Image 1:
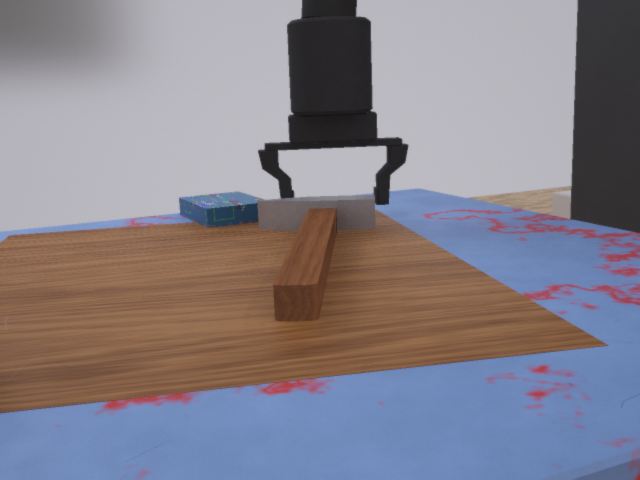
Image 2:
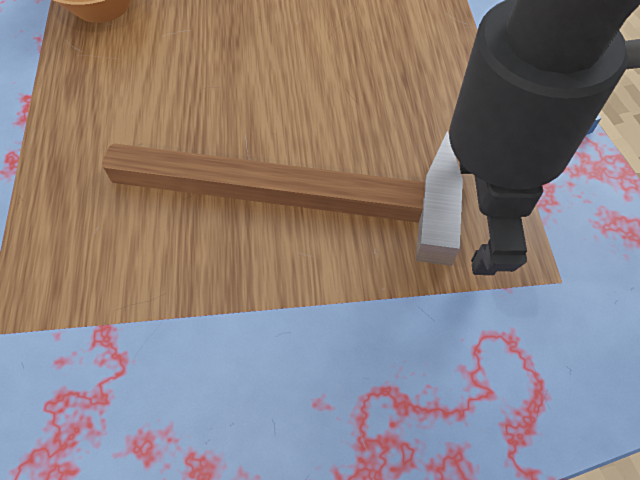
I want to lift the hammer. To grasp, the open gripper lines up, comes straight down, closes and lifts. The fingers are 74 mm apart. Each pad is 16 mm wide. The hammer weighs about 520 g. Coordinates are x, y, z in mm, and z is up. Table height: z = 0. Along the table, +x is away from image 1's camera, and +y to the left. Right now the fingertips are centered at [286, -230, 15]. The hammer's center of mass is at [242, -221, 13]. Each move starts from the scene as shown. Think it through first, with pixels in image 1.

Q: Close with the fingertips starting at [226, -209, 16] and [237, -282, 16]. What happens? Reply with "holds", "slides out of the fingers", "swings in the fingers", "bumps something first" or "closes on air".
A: Open fingertips: [310, 217] and [396, 212]
Their height above the table: 16 mm
Way in: a finger hits the hammer at [311, 214].
Answer: bumps something first

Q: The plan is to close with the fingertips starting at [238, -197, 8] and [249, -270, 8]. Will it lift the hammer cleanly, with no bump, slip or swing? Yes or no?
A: Open fingertips: [298, 224] and [382, 219]
Their height above the table: 8 mm
Way in: clear.
The fingers overlap it by 19 mm from their tips.
Width at the pads: 61 mm
Once gripped, the pads press on it about 10° from head-on.
Weight: about 520 g
Center of mass: [326, 217], 15 mm horizontally from the middle of where it's gripped
The pads can hold that.
Answer: Yes
